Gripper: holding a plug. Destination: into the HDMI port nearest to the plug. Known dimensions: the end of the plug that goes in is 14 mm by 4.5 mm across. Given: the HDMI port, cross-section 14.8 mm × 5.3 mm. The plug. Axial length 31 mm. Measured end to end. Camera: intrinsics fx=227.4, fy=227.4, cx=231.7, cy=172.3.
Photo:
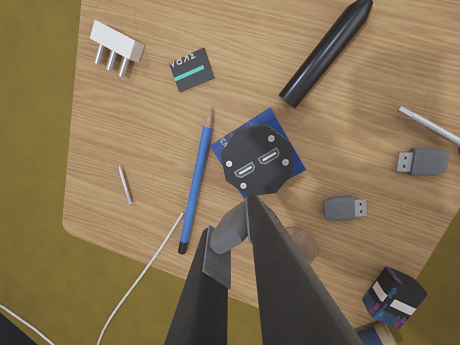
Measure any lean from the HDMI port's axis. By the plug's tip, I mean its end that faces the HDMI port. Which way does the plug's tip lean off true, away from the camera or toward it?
Toward
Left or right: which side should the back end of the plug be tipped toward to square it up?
Right
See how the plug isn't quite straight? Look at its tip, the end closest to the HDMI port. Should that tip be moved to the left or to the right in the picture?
Left
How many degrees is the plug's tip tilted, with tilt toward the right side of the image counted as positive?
10°
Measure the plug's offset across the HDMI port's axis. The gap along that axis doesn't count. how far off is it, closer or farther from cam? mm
closer, 2.7 mm
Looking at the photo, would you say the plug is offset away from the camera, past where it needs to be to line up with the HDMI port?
No
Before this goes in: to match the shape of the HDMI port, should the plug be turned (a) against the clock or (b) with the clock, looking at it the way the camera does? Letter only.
b
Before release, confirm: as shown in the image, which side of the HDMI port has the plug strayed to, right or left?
Right
